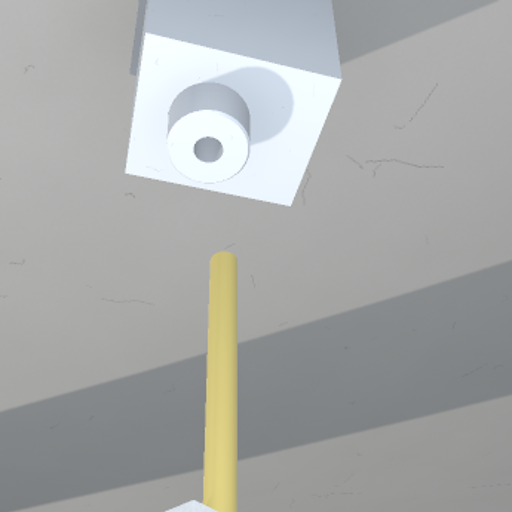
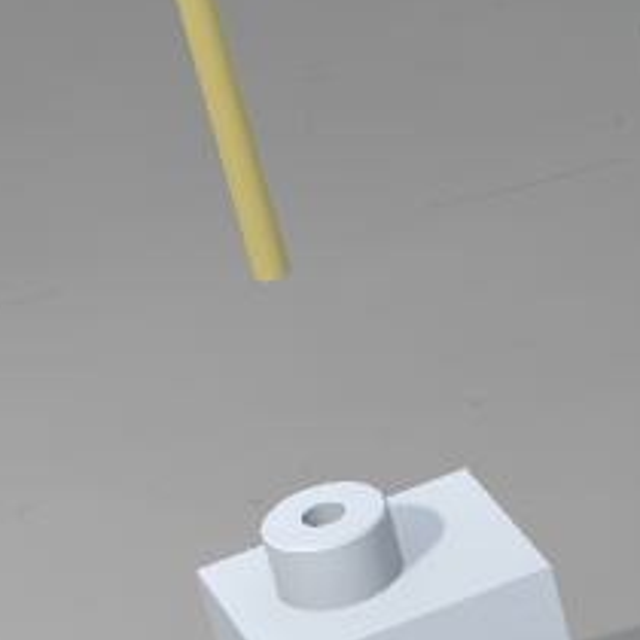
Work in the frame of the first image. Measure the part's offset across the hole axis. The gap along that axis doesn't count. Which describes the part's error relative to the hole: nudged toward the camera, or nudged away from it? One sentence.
It's nudged toward the camera.
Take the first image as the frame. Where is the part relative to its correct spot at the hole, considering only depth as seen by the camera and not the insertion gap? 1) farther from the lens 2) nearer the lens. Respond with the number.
2
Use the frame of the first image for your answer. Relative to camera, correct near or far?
Far
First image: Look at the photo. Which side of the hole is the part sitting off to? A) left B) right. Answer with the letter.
B
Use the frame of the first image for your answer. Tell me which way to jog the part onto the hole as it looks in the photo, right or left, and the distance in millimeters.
Left, 3 millimeters
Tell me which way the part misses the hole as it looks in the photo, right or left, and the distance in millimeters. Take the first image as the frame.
Right, 3 millimeters
